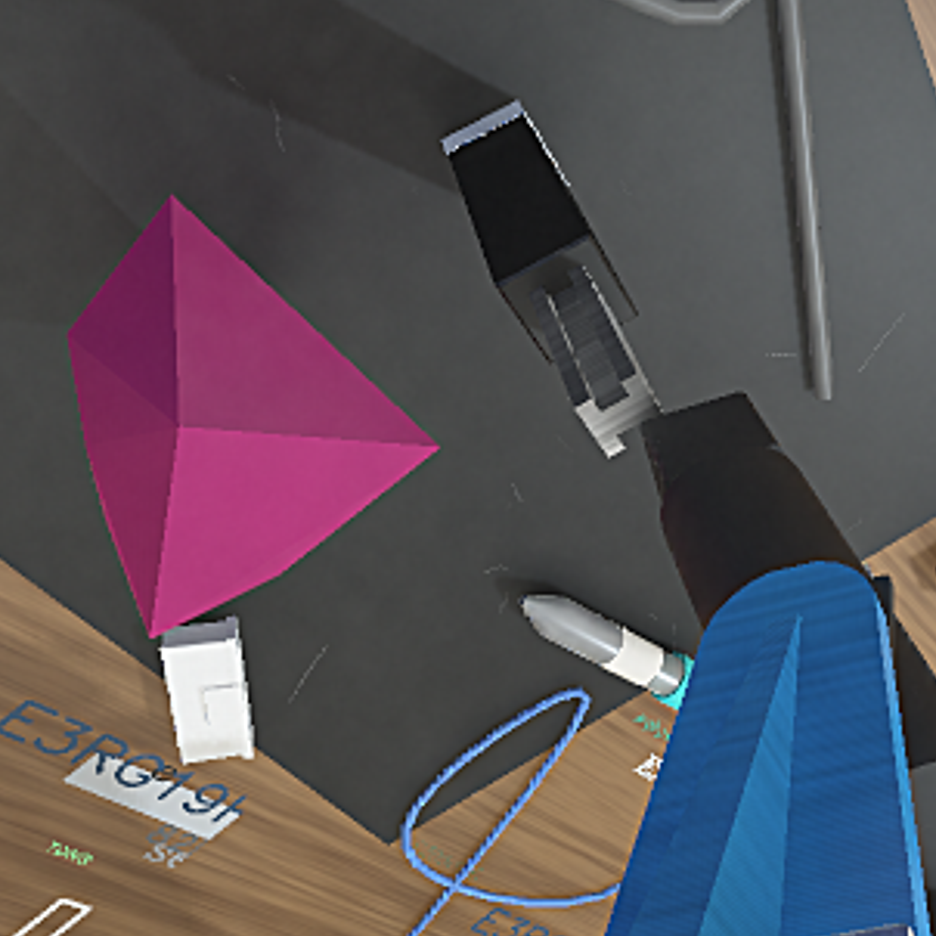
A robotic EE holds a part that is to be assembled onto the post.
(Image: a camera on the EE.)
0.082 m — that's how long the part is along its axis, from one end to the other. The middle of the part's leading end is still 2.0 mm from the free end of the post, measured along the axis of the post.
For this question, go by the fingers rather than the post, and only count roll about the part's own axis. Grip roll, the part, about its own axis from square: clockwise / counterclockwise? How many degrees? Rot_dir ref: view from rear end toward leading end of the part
Clockwise, 12°

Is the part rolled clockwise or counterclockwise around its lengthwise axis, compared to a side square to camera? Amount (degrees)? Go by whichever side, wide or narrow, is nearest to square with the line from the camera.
Clockwise, 12°
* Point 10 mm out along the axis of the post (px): (639, 451)
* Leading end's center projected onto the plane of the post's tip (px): (700, 445)
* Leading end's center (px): (704, 451)
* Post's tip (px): (622, 416)
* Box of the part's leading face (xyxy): [637, 388, 766, 513]

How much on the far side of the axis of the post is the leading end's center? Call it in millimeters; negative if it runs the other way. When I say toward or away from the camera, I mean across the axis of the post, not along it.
10.8

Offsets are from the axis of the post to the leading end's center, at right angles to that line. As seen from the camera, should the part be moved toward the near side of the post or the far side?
near

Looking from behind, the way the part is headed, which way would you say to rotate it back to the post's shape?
Counterclockwise.

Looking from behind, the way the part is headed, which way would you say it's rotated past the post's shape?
Clockwise.

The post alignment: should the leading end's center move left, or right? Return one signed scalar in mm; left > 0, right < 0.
8.3

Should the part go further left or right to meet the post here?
left

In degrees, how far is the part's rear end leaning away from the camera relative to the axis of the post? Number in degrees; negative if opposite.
-6

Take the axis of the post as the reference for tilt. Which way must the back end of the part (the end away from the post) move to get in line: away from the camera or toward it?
Away from the camera
